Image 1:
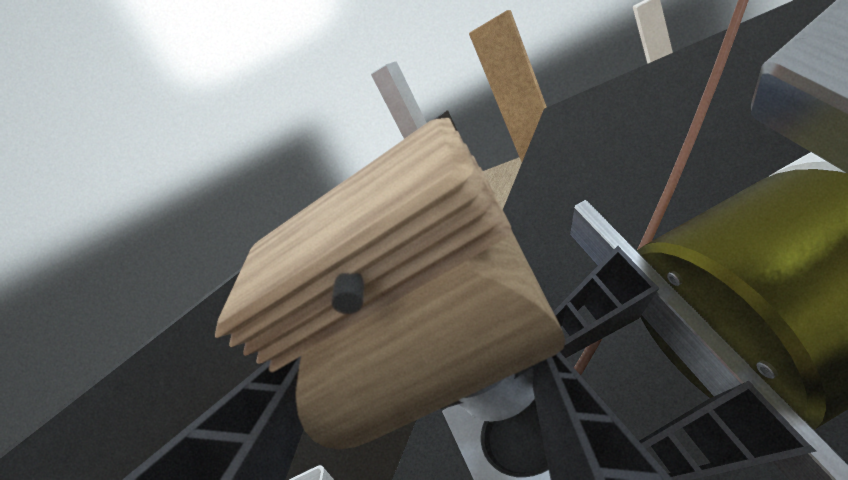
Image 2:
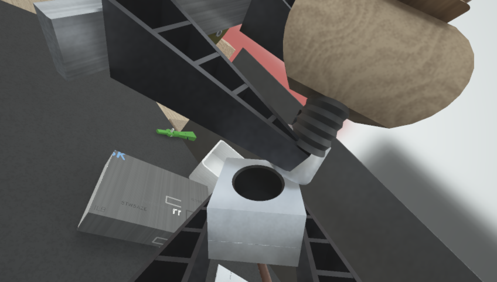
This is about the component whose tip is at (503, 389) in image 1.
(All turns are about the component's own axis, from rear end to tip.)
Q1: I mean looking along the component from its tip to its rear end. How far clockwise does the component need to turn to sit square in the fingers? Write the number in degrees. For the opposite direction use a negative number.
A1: -12
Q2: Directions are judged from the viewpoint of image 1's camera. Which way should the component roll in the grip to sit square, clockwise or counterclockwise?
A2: clockwise
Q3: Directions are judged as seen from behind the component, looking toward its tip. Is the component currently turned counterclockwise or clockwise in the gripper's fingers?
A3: counterclockwise
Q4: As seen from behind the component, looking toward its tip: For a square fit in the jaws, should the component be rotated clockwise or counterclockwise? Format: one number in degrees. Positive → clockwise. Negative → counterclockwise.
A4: +12
